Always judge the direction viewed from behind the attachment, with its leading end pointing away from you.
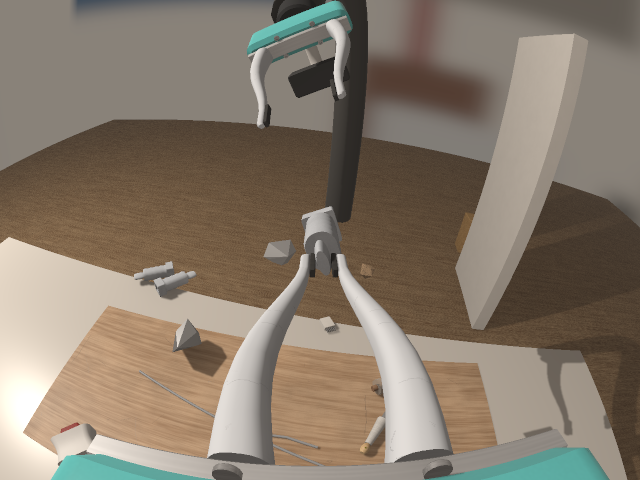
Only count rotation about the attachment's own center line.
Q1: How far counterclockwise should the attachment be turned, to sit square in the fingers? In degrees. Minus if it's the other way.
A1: -18

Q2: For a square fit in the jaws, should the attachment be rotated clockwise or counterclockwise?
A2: Clockwise
